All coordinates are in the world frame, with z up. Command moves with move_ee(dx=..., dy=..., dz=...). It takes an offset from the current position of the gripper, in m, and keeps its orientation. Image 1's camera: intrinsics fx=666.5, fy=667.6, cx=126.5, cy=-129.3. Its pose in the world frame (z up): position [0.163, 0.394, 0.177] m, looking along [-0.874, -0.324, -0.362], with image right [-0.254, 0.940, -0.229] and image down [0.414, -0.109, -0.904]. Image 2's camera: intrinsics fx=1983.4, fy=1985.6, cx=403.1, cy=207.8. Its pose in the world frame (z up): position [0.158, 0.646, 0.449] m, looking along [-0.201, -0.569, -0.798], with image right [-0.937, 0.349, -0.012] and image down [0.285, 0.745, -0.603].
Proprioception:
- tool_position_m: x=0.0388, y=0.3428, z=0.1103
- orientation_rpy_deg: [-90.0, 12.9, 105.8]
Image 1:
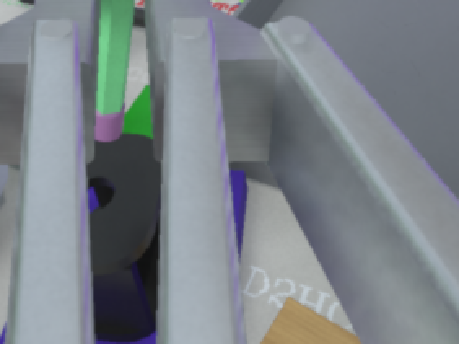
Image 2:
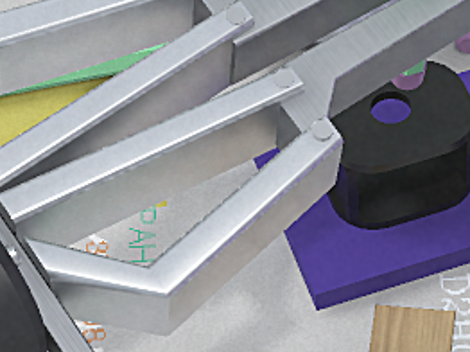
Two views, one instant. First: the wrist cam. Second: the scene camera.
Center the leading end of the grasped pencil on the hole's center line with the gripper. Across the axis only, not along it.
move_ee(dx=0.0018, dy=-0.0080, dz=0.0000)

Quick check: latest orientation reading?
[-90.0, 12.9, 105.8]
